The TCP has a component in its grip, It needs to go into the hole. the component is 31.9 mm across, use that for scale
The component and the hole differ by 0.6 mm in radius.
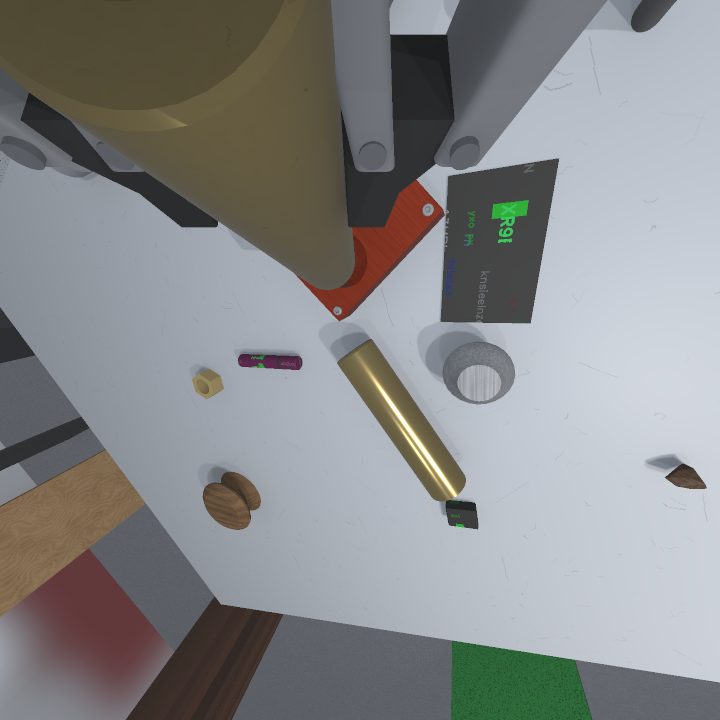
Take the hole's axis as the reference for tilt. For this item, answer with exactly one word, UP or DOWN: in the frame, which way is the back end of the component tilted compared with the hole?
UP
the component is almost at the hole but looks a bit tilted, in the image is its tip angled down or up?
its tip is angled down.
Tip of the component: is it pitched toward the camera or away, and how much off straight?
Away, 20°
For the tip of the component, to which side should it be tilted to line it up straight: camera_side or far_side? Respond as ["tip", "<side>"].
["tip", "camera_side"]
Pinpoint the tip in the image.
(326, 261)
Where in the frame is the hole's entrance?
(342, 261)
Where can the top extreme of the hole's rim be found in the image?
(341, 232)
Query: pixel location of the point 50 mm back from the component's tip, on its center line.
(310, 232)
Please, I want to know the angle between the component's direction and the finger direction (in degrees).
20°
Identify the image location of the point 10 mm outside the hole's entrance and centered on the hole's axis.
(336, 261)
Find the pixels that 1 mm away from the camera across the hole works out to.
1.4
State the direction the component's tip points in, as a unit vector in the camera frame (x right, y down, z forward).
[0.00, -0.16, 0.99]
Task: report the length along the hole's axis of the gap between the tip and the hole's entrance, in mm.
21.6 mm
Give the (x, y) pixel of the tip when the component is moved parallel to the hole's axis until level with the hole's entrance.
(341, 260)
